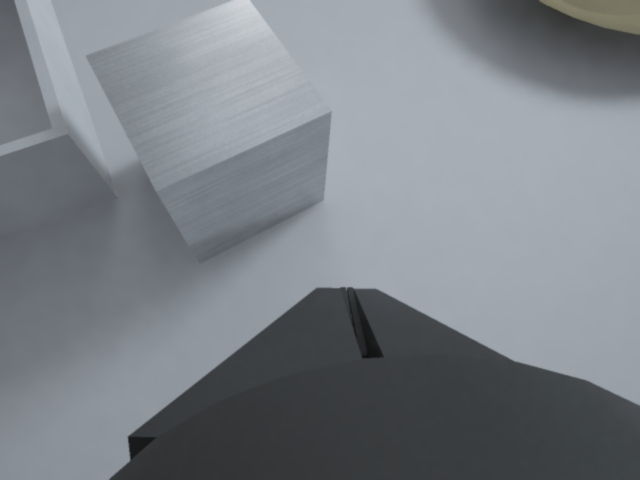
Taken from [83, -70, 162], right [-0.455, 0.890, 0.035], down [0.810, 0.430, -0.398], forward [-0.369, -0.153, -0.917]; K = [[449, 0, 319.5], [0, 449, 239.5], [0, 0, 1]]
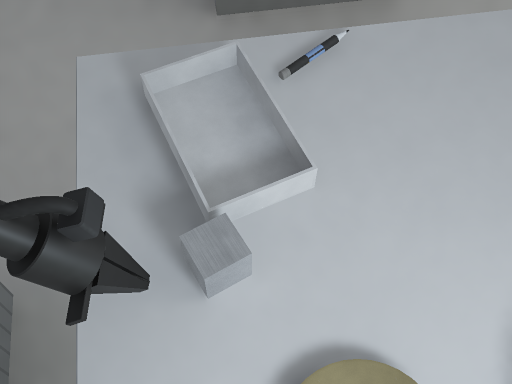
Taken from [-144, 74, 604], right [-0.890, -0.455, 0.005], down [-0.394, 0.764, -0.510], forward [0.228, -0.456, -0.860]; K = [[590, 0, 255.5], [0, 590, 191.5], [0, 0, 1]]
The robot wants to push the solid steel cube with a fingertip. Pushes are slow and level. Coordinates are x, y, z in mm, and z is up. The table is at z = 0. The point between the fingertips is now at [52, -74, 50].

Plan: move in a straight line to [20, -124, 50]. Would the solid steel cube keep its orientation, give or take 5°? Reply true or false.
true

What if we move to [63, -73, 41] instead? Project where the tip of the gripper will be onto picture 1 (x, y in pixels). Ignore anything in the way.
[327, 357]

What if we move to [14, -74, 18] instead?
[383, 240]

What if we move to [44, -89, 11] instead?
[307, 300]

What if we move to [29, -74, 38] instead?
[375, 253]

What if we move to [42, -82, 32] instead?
[332, 284]

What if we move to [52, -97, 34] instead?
[270, 288]

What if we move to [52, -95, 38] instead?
[276, 287]
